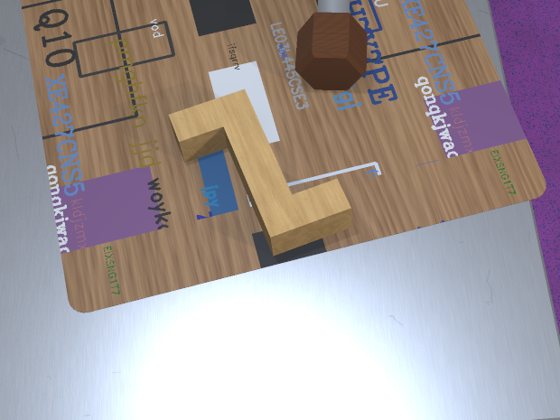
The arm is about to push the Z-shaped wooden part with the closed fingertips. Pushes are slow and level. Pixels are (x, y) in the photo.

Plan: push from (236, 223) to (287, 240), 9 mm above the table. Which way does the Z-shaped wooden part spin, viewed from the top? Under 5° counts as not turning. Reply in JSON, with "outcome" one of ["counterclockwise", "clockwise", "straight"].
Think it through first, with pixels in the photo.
In the photo, it goes mostly right.
The center of mass is at (258, 170). Projected to the push's height, it's at (259, 174).
The push's line passes below the center of mass.
Pushing right, below the center of mass, turns it counterclockwise.
Answer: {"outcome": "counterclockwise"}
